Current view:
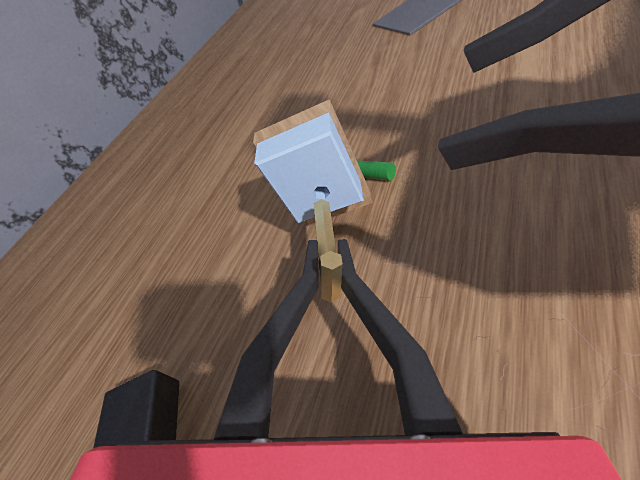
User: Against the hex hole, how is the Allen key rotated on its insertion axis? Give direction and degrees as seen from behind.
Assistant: Clockwise 24°
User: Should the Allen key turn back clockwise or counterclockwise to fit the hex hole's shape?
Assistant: counterclockwise
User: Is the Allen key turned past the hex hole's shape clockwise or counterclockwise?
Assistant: clockwise
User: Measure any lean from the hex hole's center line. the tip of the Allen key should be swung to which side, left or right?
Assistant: right
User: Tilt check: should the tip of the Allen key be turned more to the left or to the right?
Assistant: right
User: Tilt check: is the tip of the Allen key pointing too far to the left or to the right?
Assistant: left
